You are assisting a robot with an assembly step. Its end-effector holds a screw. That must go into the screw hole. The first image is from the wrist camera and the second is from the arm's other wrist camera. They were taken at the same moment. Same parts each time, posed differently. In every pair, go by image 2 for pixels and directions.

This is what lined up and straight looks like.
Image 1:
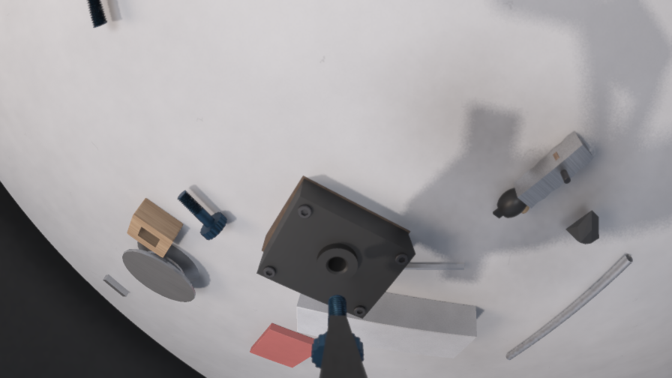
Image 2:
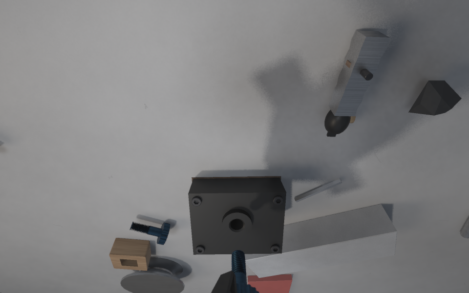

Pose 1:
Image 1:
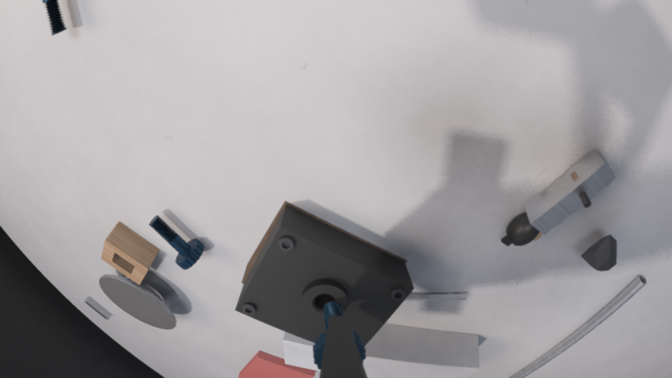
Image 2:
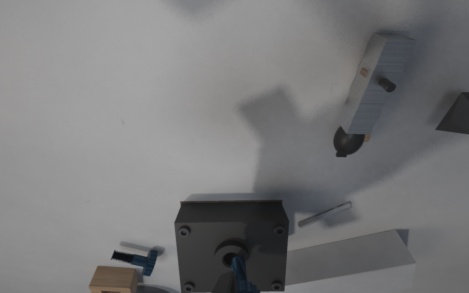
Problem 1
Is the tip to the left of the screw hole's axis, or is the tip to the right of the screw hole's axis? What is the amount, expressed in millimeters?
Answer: 4 mm right
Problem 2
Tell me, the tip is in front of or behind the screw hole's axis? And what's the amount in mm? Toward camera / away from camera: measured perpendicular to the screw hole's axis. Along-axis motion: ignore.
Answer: 1 mm behind
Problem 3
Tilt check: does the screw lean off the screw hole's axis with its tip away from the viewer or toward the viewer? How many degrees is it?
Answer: 7 degrees away
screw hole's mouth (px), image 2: [231, 260]
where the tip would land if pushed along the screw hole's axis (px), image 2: [238, 260]
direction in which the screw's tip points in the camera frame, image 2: [-0.01, -0.17, 0.99]

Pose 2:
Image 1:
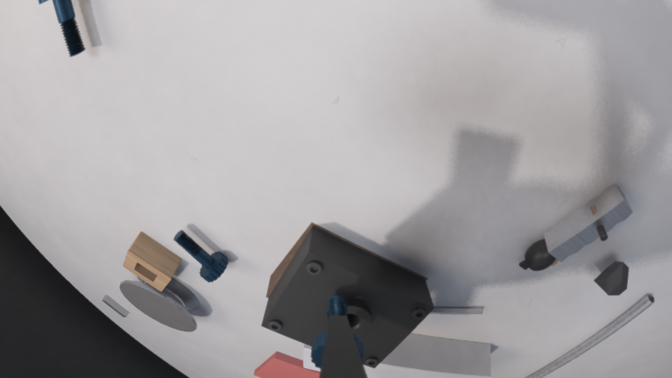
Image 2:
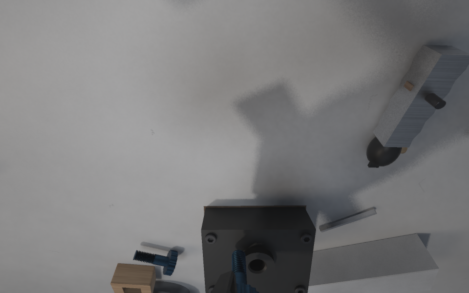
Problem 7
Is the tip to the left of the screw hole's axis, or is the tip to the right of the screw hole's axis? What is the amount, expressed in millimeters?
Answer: 10 mm left
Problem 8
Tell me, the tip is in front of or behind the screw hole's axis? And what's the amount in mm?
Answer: 10 mm in front
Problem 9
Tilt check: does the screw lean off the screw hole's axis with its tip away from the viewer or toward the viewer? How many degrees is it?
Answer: 0 degrees
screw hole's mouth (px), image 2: [257, 266]
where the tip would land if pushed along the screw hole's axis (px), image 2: [238, 254]
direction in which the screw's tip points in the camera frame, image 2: [0.01, -0.33, 0.94]

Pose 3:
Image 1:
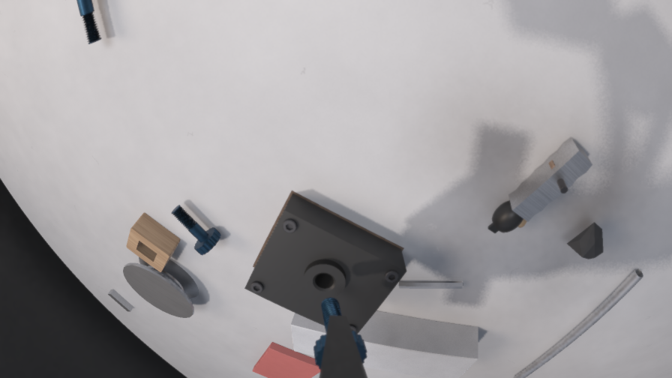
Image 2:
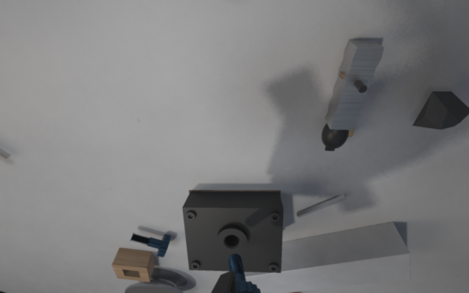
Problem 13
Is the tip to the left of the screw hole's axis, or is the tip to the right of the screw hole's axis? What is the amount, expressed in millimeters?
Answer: 3 mm right
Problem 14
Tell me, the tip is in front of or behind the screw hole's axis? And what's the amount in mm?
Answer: 3 mm in front
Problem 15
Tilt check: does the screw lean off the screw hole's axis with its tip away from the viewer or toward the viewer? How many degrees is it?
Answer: 6 degrees away
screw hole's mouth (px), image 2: [232, 241]
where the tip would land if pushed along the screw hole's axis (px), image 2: [236, 238]
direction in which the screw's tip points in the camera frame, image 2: [-0.10, -0.21, 0.97]

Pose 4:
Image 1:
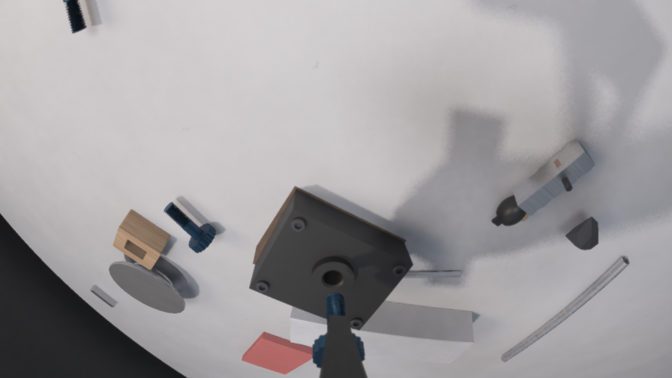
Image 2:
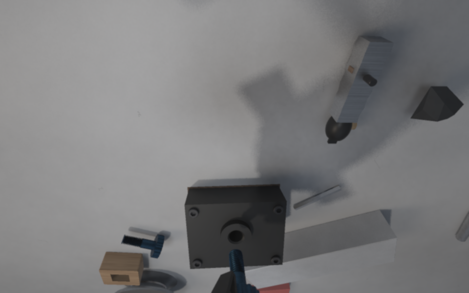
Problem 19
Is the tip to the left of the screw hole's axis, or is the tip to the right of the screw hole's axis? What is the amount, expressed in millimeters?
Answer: 1 mm left
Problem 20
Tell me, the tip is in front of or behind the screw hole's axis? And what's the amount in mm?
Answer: 3 mm in front
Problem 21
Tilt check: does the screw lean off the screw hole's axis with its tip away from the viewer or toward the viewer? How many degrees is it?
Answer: 2 degrees toward
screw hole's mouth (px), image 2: [236, 237]
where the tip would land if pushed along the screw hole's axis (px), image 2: [233, 233]
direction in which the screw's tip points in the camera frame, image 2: [-0.06, -0.35, 0.94]

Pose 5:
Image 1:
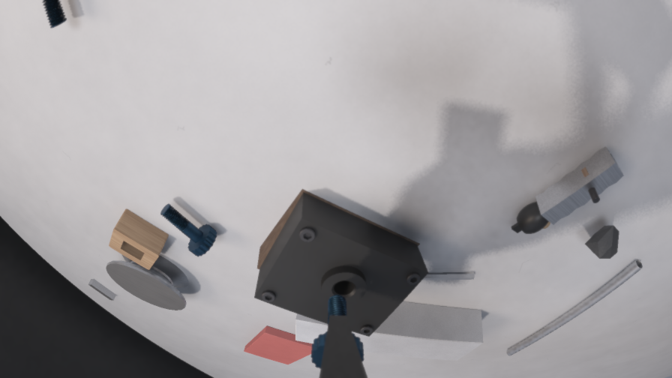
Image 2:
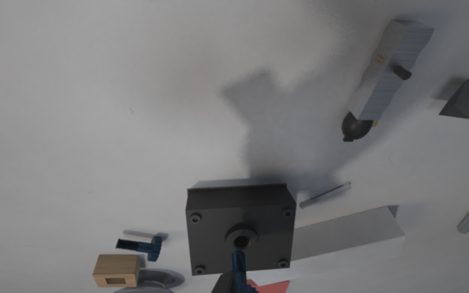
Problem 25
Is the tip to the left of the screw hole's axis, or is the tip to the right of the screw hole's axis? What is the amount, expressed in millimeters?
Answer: 3 mm left
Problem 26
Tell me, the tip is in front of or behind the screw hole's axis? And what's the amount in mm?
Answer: 1 mm behind
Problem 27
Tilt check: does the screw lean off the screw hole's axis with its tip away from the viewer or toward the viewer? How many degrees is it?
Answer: 3 degrees away
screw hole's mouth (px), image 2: [242, 242]
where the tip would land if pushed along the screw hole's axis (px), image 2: [236, 244]
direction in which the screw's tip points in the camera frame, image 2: [0.00, -0.33, 0.94]
